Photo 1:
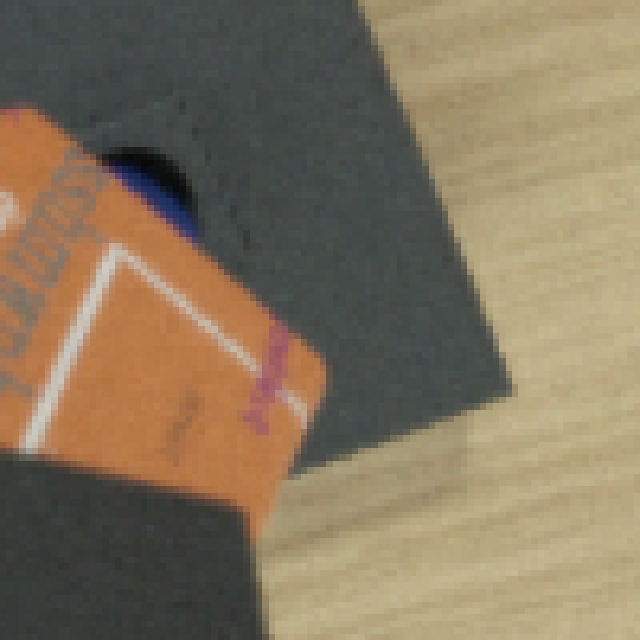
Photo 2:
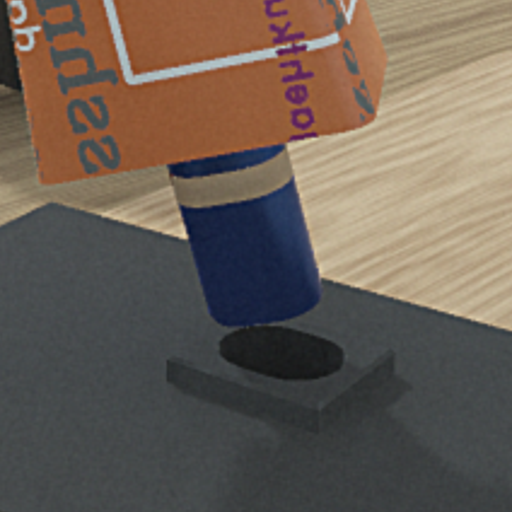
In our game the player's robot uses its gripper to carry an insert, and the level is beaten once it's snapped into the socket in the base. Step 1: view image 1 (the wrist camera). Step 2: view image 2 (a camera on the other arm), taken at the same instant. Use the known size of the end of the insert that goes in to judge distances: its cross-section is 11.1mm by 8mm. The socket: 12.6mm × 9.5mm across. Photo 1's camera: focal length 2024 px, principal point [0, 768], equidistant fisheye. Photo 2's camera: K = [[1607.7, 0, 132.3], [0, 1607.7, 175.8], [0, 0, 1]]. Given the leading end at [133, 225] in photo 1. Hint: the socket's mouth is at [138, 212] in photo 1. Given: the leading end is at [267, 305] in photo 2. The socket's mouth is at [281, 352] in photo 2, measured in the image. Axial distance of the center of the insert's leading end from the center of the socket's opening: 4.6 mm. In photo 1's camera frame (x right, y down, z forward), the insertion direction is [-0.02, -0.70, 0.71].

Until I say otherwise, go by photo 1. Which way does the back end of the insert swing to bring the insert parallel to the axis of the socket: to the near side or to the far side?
Far side

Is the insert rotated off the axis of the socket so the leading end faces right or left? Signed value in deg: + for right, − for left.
+11

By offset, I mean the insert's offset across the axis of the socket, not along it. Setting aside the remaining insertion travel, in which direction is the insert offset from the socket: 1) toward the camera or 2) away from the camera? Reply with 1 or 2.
1

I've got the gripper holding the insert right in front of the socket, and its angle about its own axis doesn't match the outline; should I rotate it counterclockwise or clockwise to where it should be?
Rotate it 25° clockwise.

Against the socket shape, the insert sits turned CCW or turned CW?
CCW
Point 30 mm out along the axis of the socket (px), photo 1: [169, 418]
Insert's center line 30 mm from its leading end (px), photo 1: [69, 390]
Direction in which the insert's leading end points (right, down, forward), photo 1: [0.20, -0.60, 0.78]
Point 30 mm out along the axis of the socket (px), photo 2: [284, 48]
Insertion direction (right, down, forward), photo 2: [0.02, 0.93, 0.36]
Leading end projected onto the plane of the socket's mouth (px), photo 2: [267, 348]
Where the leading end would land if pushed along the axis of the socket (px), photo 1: [129, 198]

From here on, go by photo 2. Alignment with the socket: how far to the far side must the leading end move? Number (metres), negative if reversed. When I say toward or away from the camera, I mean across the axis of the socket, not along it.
-0.0007
